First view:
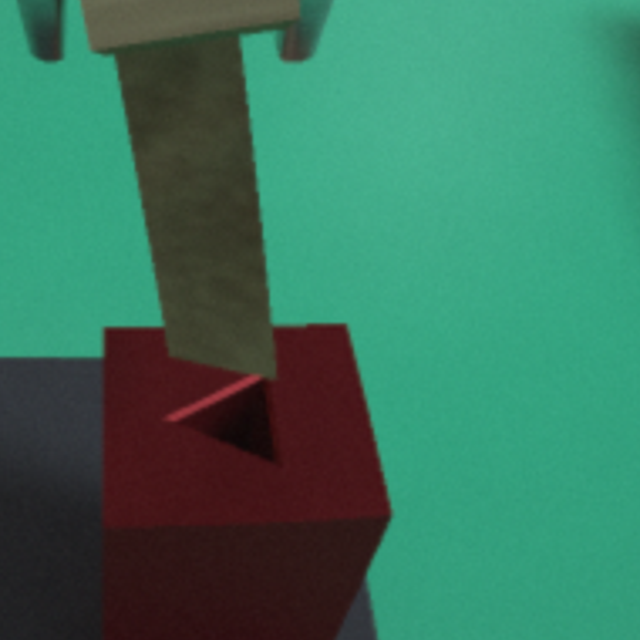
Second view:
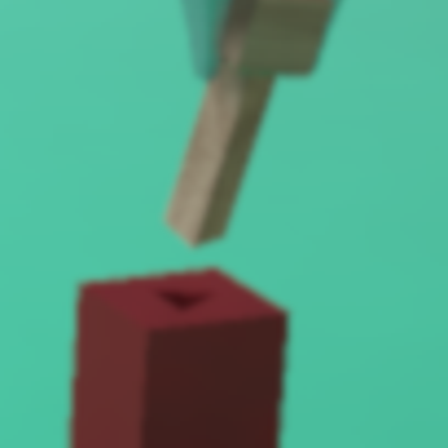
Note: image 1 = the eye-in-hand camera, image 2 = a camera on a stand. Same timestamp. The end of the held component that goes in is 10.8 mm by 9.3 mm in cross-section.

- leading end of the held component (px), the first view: (236, 349)
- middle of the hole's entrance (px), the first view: (238, 416)
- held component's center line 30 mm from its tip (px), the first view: (194, 45)
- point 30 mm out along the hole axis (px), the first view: (274, 181)
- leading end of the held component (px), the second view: (193, 237)
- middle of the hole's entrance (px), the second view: (182, 296)
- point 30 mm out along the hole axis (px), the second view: (194, 125)
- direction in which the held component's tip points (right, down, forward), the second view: [-0.24, 0.89, 0.38]
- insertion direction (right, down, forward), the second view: [-0.02, 0.95, 0.31]
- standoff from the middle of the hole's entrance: 10 mm
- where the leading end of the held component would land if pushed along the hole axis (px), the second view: (189, 296)
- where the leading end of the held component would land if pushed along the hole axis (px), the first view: (226, 417)
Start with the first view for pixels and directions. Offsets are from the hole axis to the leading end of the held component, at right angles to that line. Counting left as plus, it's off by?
1 mm
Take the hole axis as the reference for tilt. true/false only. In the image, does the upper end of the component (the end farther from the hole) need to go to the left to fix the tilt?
false
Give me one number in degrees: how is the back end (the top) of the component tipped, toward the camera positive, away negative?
-7°
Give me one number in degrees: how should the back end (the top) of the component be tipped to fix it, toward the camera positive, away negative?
+7°
